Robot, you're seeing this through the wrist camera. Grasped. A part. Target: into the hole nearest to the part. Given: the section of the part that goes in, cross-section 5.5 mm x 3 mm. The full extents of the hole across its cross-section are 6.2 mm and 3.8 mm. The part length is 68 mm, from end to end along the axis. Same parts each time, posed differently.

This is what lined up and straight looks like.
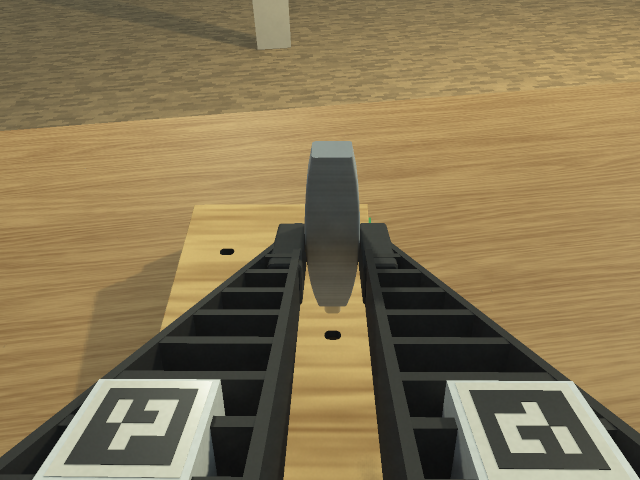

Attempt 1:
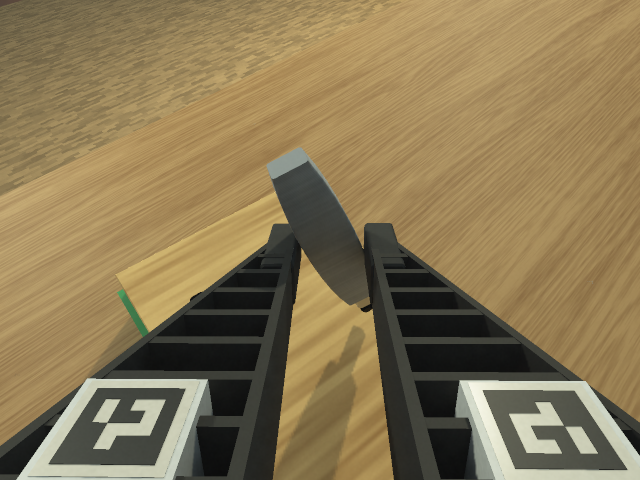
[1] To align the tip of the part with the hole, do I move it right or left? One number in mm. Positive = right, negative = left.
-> 1.4

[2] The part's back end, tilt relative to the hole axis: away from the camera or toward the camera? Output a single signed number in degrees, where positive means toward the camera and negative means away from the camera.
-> 6

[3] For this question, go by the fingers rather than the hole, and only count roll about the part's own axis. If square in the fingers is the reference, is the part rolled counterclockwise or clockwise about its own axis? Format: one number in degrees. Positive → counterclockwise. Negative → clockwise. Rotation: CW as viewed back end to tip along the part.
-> 20

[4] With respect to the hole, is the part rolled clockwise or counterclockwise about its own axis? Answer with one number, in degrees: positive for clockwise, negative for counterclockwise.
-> 19

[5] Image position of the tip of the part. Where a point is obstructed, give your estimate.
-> (364, 302)

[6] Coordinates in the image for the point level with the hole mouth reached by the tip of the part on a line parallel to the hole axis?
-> (363, 308)

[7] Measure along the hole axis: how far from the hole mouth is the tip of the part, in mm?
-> 3.8 mm

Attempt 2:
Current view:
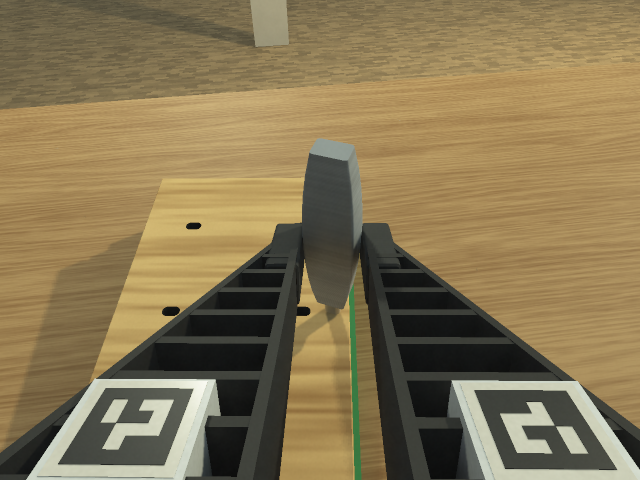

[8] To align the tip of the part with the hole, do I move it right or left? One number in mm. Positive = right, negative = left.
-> -10.6

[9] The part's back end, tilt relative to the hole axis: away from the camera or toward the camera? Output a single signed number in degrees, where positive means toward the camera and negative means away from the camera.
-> 0

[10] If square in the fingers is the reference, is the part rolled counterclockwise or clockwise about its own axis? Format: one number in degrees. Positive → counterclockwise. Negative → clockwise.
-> -19

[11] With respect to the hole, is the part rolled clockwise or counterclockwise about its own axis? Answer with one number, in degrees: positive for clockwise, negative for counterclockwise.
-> 19

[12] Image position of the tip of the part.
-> (332, 310)

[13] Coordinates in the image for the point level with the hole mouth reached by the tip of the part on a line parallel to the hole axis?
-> (332, 310)

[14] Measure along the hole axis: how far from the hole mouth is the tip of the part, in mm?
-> 0.6 mm

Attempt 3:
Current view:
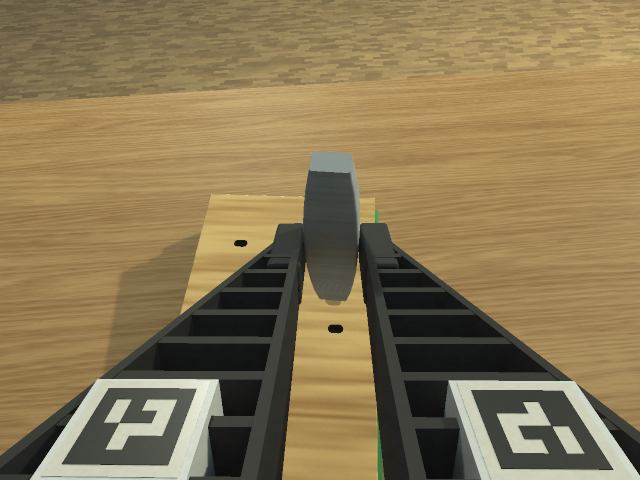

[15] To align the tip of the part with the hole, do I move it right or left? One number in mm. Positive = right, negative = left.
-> 0.7

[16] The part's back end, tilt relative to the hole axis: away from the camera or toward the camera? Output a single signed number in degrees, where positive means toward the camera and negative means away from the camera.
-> 0

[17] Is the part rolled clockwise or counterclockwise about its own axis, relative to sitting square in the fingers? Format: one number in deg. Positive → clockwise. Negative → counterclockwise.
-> 6

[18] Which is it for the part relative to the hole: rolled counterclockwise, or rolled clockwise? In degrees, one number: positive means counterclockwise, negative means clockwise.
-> -3

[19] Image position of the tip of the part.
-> (333, 301)

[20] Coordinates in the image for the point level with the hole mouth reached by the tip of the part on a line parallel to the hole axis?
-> (333, 336)

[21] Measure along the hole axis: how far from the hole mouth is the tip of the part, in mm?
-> 29.7 mm

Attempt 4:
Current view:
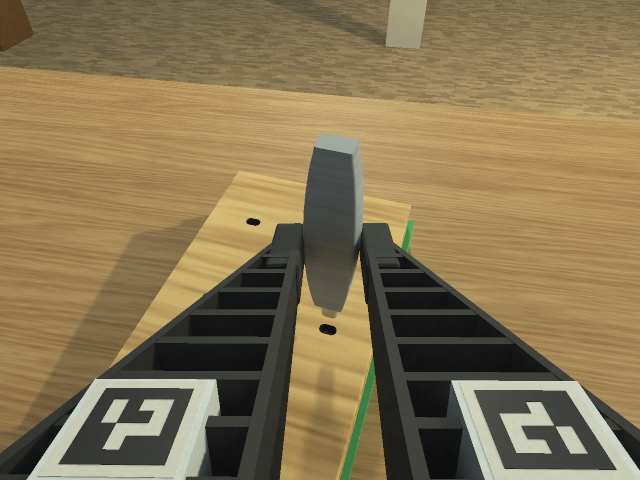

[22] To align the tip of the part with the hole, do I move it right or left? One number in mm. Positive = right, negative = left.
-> -0.7

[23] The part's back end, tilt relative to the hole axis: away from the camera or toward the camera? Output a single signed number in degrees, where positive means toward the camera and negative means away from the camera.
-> -3

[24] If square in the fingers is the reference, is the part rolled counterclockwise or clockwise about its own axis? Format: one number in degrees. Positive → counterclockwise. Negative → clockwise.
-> -17

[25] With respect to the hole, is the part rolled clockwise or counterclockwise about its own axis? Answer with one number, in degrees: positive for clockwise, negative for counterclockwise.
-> 0

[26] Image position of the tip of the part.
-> (329, 314)

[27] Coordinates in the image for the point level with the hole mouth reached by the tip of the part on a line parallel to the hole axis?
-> (329, 324)

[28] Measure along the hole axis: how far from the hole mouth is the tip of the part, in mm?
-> 6.5 mm
